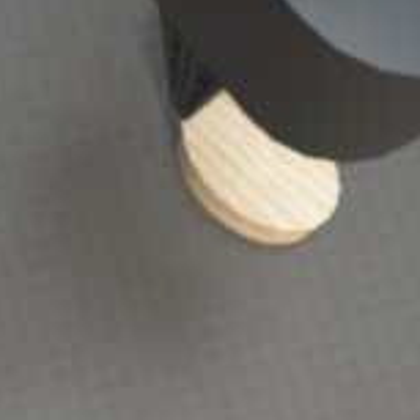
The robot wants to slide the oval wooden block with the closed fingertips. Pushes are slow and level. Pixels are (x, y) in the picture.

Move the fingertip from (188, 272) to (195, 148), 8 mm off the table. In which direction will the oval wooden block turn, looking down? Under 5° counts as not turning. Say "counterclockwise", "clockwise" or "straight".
clockwise
